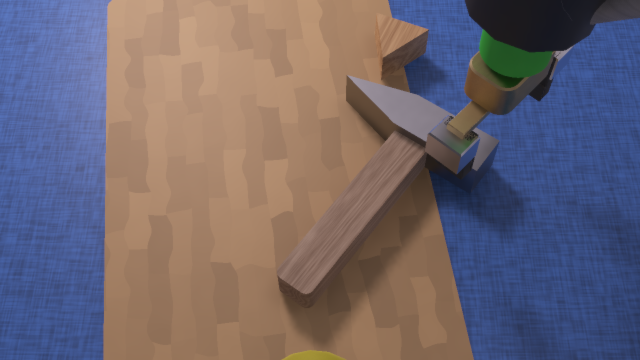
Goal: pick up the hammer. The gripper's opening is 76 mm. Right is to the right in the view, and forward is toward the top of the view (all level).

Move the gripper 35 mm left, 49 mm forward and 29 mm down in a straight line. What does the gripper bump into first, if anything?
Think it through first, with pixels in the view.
Path of the gripper's tip: (492, 126) to (431, 95)
Height above the table: 64 mm to 35 mm
Nothing is in the way.
Answer: Nothing
